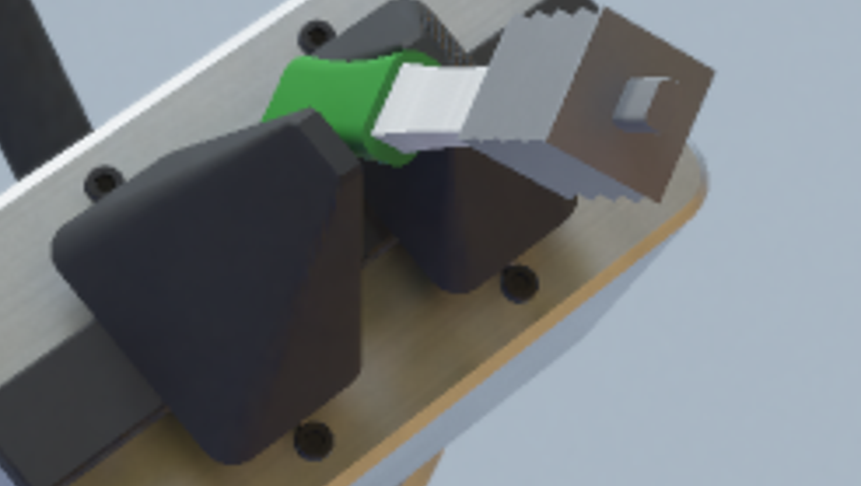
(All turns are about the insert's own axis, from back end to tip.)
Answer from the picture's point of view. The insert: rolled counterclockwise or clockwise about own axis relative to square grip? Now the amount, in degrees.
counterclockwise, 31°
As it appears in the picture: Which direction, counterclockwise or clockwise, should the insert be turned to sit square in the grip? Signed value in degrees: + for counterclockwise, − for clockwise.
-31
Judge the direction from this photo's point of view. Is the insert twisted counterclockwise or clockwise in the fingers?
counterclockwise
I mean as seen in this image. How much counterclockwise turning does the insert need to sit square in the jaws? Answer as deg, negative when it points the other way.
-31
